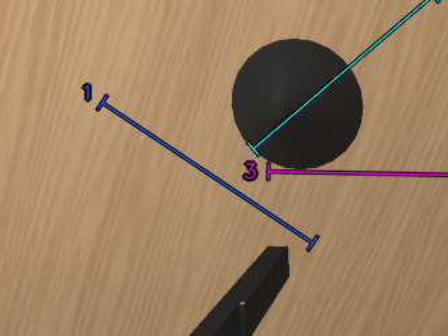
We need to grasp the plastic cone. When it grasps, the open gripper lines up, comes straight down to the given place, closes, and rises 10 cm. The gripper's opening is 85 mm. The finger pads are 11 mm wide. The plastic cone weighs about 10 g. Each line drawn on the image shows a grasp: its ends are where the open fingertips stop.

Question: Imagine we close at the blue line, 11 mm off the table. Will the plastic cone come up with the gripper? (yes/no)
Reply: no
